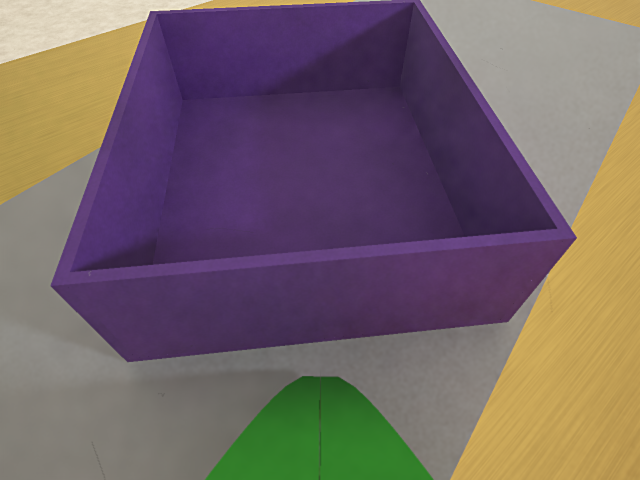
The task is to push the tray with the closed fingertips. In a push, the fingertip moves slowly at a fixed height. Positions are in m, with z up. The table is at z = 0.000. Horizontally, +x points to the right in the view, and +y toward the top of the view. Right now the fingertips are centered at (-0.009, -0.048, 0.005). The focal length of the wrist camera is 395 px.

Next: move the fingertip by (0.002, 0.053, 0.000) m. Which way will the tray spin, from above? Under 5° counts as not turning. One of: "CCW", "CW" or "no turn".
no turn

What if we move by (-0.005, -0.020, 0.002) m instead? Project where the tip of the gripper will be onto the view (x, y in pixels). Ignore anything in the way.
(304, 448)
